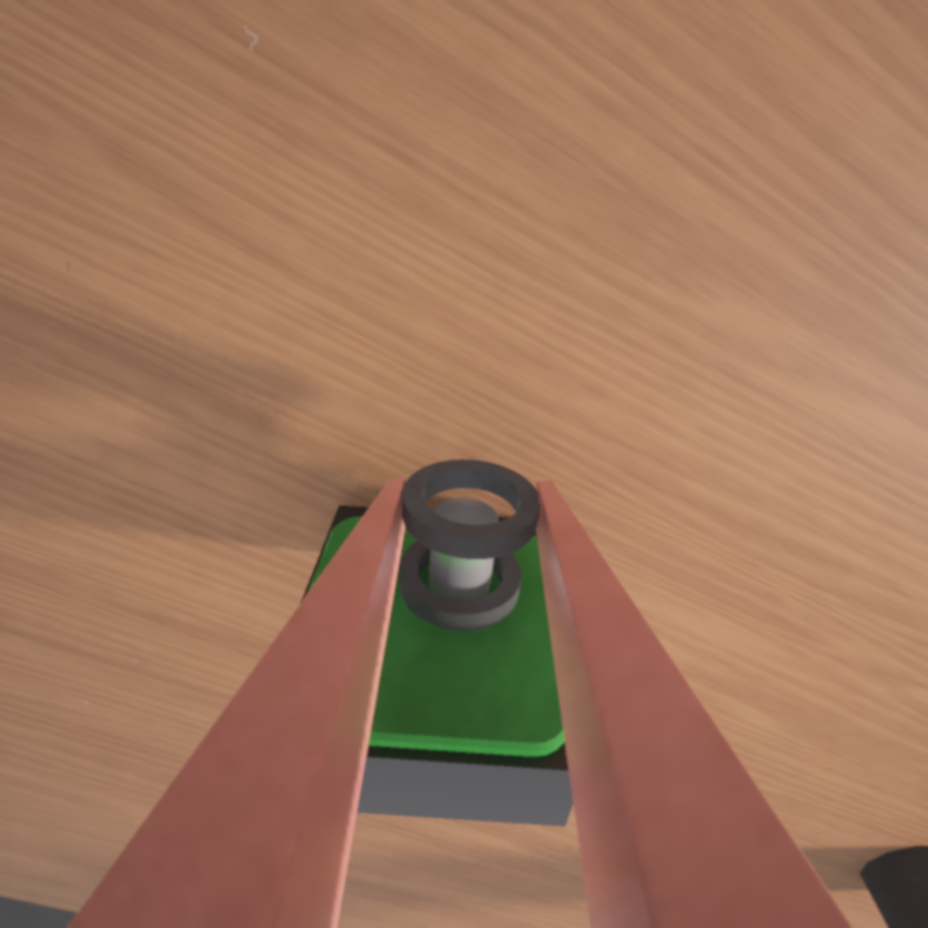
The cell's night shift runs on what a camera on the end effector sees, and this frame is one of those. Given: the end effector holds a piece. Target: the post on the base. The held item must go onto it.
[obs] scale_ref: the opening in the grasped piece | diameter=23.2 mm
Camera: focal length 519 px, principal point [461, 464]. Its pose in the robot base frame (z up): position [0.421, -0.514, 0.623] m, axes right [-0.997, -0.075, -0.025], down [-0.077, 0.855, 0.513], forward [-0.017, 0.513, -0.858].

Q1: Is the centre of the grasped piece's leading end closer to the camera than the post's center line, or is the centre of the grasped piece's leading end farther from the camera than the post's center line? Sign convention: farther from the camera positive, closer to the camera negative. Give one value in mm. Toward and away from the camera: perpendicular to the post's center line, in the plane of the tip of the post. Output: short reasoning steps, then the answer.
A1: Leading end at [469, 515], post at [465, 516]
Gap along the axis ≈ 3.2 mm
Pushed straight on, it lands at [468, 525]
Its miss has a component of 8.8 px closer to the camera
Scale that way ≈ 2.45 px/mm
Offset = 8.8 / 2.45 = 3.6 mm
So: -3.6
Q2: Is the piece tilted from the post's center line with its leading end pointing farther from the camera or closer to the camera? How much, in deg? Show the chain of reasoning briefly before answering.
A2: Leading end at [469, 515]
10 mm back along its center line: [473, 480]
If it were straight, that would be at [473, 480]
The difference has a component of 0.0 px farther from the camera
At about 2.33 px/mm, that's 0.0 / 2.33 = 0.0 mm
Its rear end leans asin(0.0 / 10) = 0° that way
So: 0°
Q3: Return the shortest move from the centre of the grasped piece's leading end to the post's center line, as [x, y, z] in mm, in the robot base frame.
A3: [0.8, 0.0, -3.6]
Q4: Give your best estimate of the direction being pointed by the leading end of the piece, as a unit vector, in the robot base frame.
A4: [0.00, 1.00, 0.00]
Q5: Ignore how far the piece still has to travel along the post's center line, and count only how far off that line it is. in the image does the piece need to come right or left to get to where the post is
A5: left
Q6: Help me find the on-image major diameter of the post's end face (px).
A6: 66
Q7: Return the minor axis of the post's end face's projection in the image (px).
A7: 40
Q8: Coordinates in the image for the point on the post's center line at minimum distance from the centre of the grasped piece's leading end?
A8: [466, 506]
